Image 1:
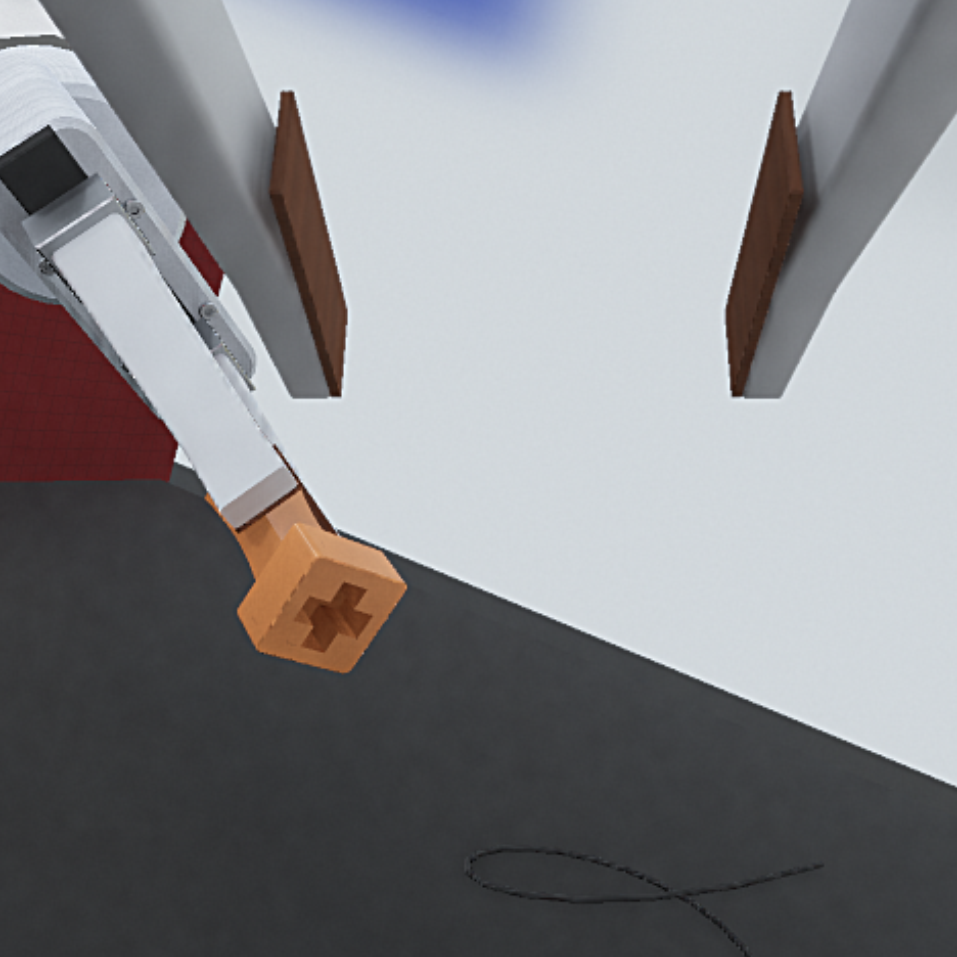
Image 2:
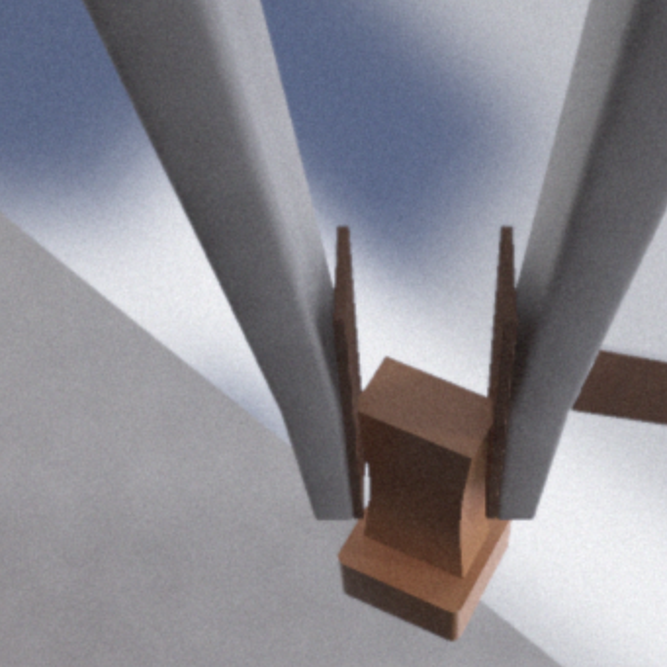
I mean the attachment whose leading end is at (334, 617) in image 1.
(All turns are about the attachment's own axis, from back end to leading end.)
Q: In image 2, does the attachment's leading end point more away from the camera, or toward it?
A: away

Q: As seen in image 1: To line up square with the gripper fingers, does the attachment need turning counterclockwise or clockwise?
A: clockwise

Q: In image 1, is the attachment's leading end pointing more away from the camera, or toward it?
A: toward
